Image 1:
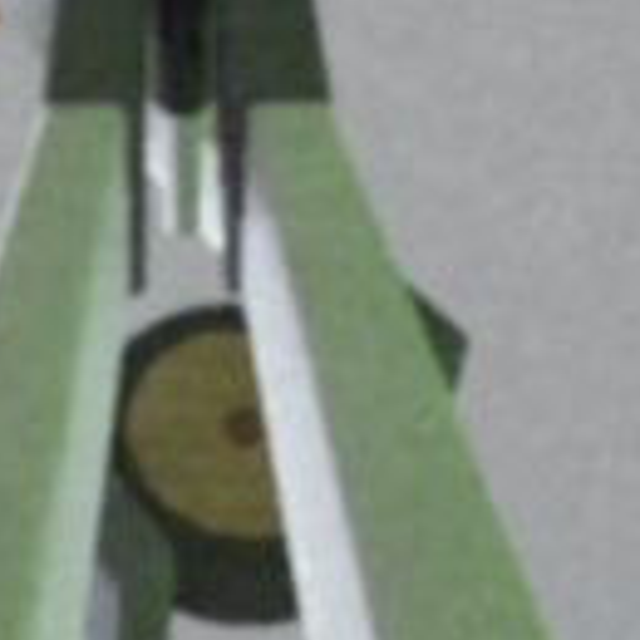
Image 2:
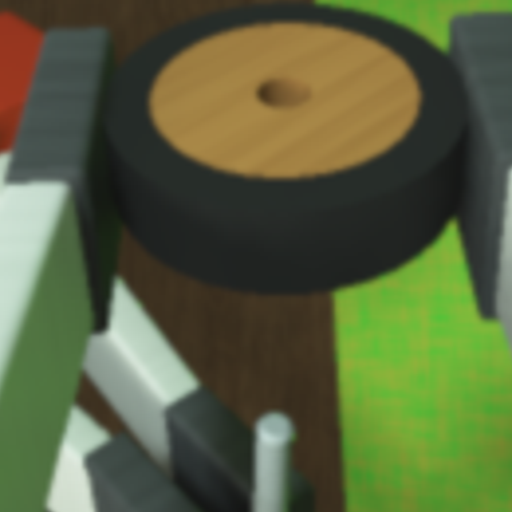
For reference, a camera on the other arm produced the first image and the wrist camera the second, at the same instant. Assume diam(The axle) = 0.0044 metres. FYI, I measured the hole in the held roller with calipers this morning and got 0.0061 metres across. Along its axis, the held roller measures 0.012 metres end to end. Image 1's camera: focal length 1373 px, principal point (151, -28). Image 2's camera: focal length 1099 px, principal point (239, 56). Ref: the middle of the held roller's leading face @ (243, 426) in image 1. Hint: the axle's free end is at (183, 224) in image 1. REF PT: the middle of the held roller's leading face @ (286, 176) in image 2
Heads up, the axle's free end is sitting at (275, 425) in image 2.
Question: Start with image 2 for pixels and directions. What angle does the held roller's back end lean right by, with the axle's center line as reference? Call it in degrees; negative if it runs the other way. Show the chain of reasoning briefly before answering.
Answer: Leading end at (286, 176)
10 mm back along its center line: (284, 106)
If it were straight, that would be at (290, 106)
The difference has a component of 5.6 px left
At about 8.91 px/mm, that's 5.6 / 8.91 = 0.6 mm
Its back end leans asin(0.6 / 10) = 3° that way, so its leading end points right
Answer: -3
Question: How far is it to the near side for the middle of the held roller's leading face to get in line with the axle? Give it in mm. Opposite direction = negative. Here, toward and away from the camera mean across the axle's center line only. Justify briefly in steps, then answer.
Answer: Image 2: leading end at (286, 176), axle at (275, 425)
Image 1: leading end at (243, 426), axle at (183, 224)
Let g be the gap along the axis, d the offset away from image 2's camera, and s the offset to the right in image 2
s ≈ -0.2 mm
In image 2 it looks 27.7 mm out along the axis: 0.63 g + 0.78 d = 27.7
In image 1 it looks 7.4 mm across the axis (right is positive): 0.67 d + 0.74 s = 7.4
Solving: g = 30.0 mm, d = 11.3 mm
Answer: 11.3
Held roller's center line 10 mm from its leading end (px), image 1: (238, 469)
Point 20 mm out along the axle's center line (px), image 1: (184, 323)
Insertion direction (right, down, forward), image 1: [-0.02, -0.75, -0.66]
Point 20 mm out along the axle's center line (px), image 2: (281, 308)
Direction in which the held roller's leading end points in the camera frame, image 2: [0.05, 0.84, 0.54]
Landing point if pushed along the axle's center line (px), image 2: (277, 355)
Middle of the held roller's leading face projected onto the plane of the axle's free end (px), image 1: (249, 284)
